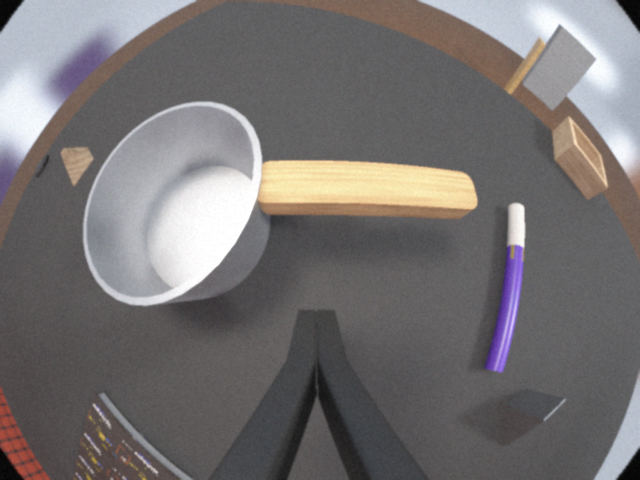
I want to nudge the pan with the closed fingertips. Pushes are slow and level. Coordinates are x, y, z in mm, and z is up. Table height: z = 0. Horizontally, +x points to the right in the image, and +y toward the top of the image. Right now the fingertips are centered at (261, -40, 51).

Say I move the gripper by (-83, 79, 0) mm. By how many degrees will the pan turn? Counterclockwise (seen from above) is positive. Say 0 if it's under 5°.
14

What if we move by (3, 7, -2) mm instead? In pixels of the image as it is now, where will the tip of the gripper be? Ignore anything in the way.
(322, 315)

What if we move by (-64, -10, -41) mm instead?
(215, 334)
